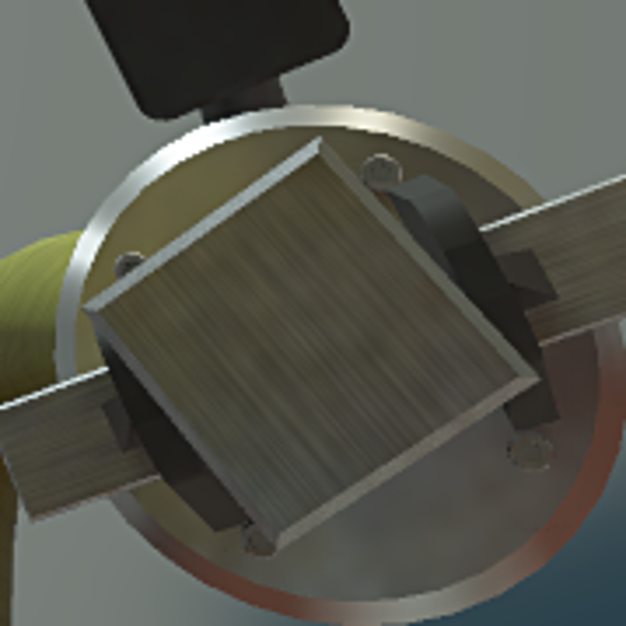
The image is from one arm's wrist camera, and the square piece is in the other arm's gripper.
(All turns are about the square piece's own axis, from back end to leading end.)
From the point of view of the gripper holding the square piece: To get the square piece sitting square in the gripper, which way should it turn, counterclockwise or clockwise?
Counterclockwise

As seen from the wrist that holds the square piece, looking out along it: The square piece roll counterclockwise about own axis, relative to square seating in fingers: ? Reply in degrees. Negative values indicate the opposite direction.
-14
